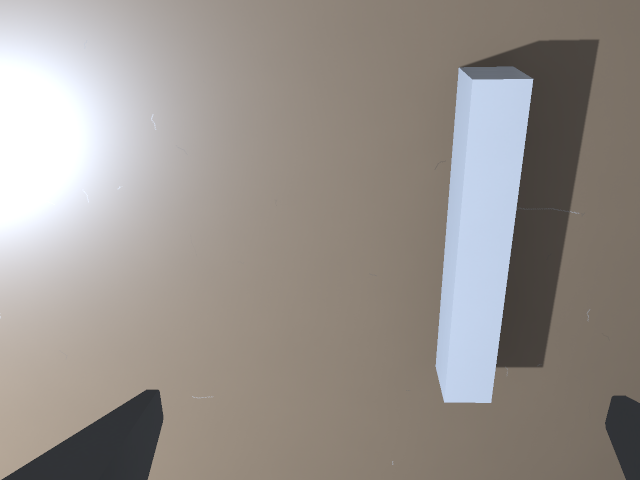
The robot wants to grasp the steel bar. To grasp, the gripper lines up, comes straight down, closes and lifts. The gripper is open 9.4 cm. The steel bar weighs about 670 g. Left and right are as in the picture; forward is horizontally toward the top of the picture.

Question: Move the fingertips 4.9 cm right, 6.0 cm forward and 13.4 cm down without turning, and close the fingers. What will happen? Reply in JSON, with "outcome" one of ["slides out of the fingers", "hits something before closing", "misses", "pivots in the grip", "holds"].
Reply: {"outcome": "misses"}

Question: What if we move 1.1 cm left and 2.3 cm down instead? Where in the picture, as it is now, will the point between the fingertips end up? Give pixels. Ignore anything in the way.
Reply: (333, 341)

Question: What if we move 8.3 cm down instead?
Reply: (366, 240)

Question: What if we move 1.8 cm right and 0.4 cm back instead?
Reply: (465, 423)

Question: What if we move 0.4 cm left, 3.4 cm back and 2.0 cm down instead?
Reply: (356, 454)

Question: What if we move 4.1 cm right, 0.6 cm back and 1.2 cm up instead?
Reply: (595, 478)

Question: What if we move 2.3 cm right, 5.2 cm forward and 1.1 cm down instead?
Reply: (511, 152)
